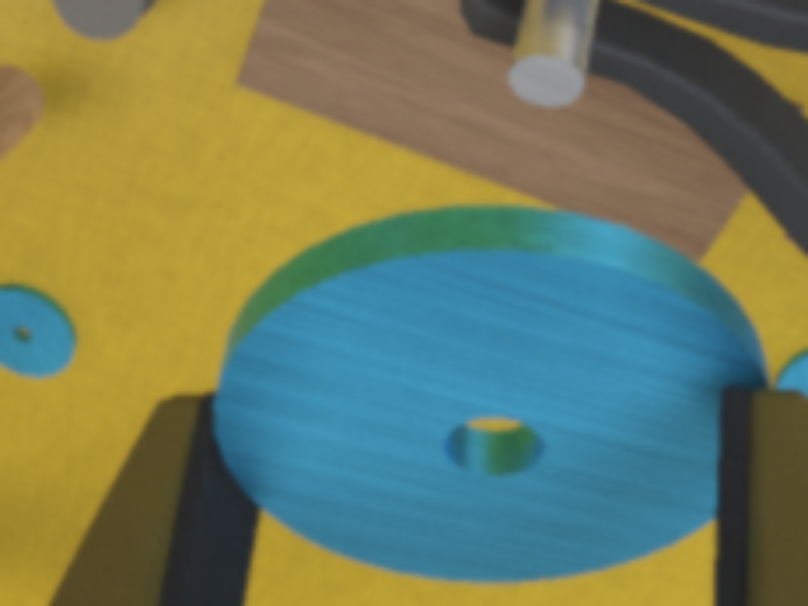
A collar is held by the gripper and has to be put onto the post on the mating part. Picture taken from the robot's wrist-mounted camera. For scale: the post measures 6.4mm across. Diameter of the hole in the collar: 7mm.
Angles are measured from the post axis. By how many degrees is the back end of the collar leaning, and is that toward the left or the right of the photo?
6°, toward the right.
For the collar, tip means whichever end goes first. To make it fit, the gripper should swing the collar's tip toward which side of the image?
Right
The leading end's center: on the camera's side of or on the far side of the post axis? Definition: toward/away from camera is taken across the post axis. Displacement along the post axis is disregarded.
Far side
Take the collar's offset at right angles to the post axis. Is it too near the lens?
No
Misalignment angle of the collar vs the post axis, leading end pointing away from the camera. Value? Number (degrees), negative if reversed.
11
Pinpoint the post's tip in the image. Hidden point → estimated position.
(546, 81)
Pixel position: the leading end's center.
(494, 401)
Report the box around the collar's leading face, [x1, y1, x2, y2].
[224, 201, 765, 540]
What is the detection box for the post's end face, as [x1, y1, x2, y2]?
[508, 55, 583, 106]
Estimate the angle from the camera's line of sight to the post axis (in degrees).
48 deg
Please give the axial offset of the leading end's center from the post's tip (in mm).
29.0 mm
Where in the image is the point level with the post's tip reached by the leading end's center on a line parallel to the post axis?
(544, 93)
